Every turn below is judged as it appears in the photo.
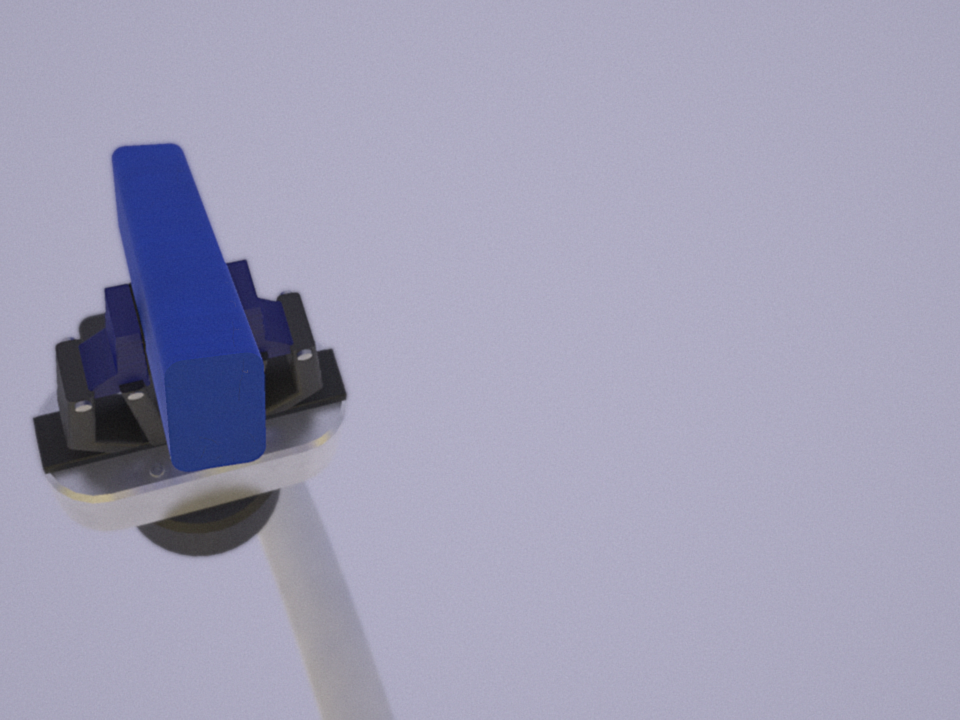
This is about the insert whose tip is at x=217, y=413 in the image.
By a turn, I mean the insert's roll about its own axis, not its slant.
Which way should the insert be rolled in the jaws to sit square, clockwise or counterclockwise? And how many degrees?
Counterclockwise, 6°
